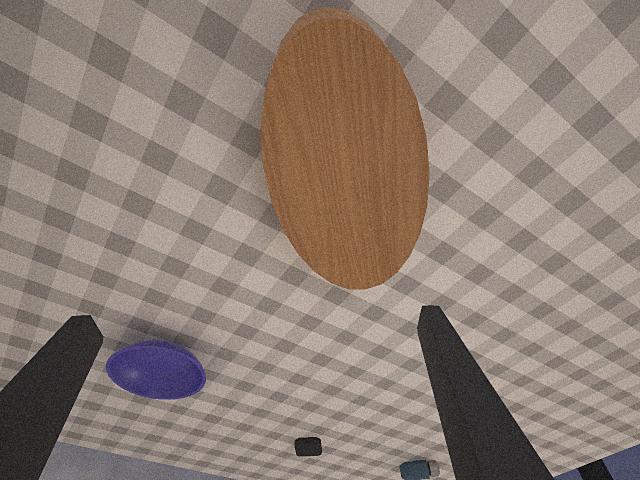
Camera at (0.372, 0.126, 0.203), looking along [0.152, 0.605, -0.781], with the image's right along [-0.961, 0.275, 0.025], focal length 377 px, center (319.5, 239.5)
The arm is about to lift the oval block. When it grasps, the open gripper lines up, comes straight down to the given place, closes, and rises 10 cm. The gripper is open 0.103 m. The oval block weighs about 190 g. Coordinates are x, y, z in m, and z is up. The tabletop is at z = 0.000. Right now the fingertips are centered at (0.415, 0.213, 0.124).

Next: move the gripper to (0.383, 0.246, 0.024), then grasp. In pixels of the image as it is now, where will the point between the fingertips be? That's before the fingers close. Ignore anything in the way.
(350, 206)

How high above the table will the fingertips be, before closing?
0.024 m

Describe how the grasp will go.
It's held firmly, and lifts cleanly.
